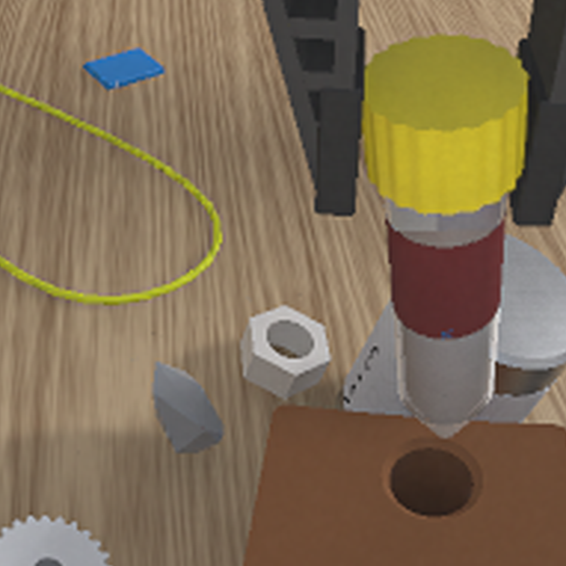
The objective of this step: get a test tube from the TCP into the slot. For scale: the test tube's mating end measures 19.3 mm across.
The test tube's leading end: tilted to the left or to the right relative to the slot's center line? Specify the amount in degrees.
7° right

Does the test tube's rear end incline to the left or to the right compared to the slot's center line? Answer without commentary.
Left

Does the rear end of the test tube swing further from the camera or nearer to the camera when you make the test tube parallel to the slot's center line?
Further

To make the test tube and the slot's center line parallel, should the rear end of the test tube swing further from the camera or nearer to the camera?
Further

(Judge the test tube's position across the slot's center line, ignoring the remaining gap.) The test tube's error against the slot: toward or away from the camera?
Away
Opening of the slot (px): [432, 477]
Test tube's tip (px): [445, 428]
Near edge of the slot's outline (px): [423, 511]
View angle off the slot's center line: 34°
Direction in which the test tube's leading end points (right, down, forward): [0.10, 0.81, 0.58]
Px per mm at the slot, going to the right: 4.3
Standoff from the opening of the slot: 17 mm
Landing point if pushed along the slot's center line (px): [435, 470]
